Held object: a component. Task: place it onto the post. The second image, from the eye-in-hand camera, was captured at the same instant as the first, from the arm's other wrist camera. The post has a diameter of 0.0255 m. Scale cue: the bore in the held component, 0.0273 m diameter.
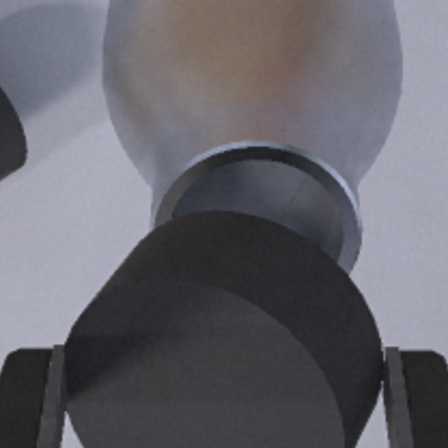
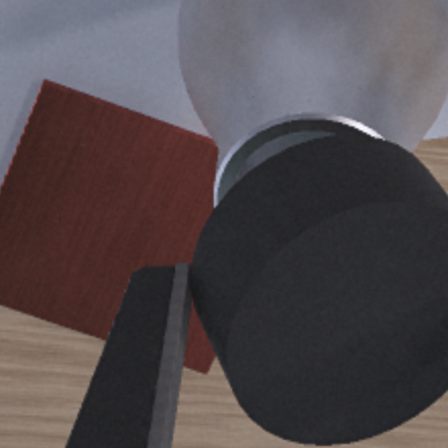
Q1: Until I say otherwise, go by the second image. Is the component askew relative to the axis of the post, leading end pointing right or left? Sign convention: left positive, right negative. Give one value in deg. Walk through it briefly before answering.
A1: Leading end at [320, 251]
10 mm back along its center line: [351, 302]
If it were straight, that would be at [318, 305]
The difference has a component of 32.1 px right
At about 8.9 px/mm, that's 32.1 / 8.9 = 3.6 mm
Its back end leans asin(3.6 / 10) = 21° that way, so its leading end points left
Answer: 21

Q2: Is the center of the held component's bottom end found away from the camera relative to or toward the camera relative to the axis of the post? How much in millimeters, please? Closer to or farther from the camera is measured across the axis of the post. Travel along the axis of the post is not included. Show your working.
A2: The second image: leading end at [320, 251], post at [313, 201]
The first image: leading end at [247, 336], post at [255, 236]
Let g be the gap along the axis, d the offset away from the second image's camera, and s the offset to the right in the second image
s ≈ 1.1 mm
In the second image it looks 5.7 mm out along the axis: 0.56 g + 0.83 d = 5.7
In the first image it looks 10.9 mm out along the axis: 0.54 g - 0.84 d - 0.05 s = 10.9
Solving: g = 15.1 mm, d = -3.3 mm
Answer: 3.3 mm toward

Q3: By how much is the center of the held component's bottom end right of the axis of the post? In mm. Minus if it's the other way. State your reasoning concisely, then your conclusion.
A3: Leading end at [320, 251], post at [313, 201]
Gap along the axis ≈ 15.1 mm
Pushed straight on, it lands at [322, 179]
Its miss has a component of 8.3 px right
Scale that way ≈ 7.87 px/mm
Offset = 8.3 / 7.87 = 1.1 mm
Answer: 1.1

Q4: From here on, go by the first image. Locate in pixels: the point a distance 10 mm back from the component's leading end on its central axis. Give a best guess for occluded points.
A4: [213, 388]

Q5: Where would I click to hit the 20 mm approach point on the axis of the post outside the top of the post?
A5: [258, 338]

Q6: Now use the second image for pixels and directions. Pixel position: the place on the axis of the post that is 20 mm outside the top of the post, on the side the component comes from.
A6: [309, 300]

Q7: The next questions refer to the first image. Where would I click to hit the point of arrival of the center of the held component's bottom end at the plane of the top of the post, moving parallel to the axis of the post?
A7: [246, 260]

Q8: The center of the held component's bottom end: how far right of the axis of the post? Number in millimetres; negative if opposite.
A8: -1.2

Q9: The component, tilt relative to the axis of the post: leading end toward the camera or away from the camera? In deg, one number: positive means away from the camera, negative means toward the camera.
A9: 1
